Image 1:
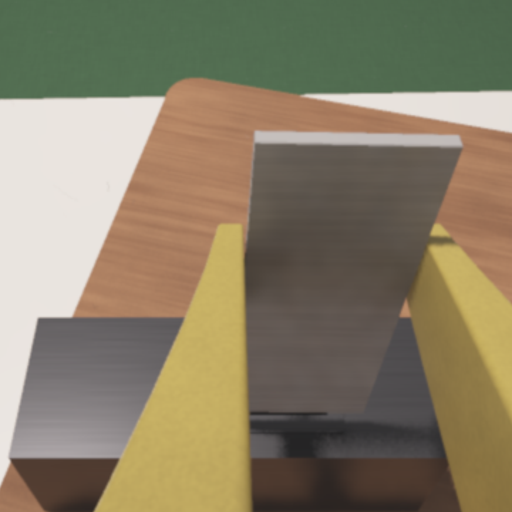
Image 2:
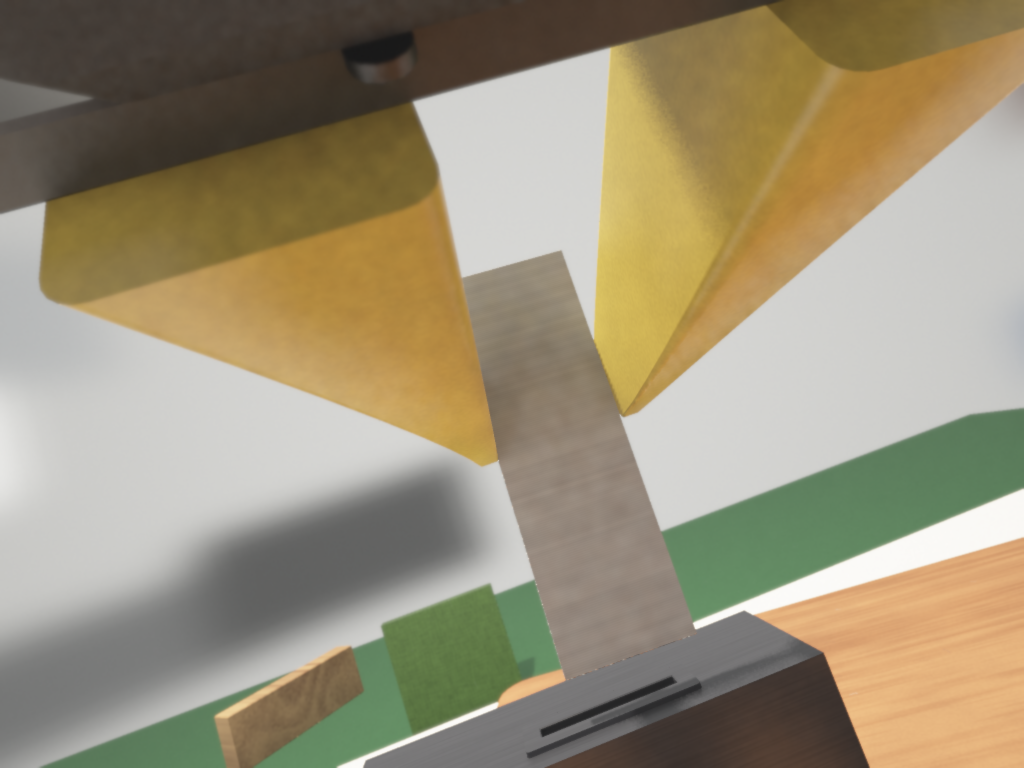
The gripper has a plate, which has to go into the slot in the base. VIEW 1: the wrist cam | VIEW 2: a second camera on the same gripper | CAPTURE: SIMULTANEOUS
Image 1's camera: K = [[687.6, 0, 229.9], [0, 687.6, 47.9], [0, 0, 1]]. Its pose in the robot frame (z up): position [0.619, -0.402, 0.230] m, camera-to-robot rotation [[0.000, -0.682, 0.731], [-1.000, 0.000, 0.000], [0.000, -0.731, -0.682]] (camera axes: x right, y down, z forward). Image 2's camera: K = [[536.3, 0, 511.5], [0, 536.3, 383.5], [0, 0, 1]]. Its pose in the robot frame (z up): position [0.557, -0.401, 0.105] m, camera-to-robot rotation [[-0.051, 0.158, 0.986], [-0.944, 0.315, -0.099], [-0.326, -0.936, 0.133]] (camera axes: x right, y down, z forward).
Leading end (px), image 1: [297, 407]
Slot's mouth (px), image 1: [262, 406]
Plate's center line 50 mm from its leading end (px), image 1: [322, 296]
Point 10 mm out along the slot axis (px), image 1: [263, 390]
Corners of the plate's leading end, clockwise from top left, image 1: [233, 401], [361, 403], [362, 413], [233, 412]
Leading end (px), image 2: [631, 655]
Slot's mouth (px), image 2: [608, 705]
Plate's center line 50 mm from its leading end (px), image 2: [558, 436]
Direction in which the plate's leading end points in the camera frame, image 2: [0.30, 0.94, -0.18]
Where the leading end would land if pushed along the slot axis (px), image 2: [646, 698]
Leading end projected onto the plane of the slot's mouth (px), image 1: [295, 421]
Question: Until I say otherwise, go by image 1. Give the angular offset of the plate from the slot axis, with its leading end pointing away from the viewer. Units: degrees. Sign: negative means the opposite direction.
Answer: -3
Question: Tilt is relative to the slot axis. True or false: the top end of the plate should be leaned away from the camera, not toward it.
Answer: False
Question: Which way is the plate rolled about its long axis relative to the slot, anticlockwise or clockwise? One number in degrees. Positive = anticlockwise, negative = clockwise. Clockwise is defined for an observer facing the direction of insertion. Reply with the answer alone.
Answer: 0
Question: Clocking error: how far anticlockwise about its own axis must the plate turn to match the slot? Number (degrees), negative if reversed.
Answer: 0
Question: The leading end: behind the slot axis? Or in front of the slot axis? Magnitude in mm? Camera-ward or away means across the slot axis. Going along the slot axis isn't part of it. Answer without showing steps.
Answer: In front, 2.0 mm
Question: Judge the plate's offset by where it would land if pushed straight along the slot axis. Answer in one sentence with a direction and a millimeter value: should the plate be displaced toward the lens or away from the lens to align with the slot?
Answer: It should be displaced 2.0 mm away from the lens.
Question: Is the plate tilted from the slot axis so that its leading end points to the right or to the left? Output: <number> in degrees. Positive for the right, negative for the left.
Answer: -1
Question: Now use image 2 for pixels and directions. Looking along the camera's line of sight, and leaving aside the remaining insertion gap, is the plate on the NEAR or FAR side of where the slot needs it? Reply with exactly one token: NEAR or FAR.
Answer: NEAR
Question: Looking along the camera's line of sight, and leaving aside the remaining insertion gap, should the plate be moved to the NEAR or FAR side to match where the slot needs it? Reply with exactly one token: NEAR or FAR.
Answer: FAR
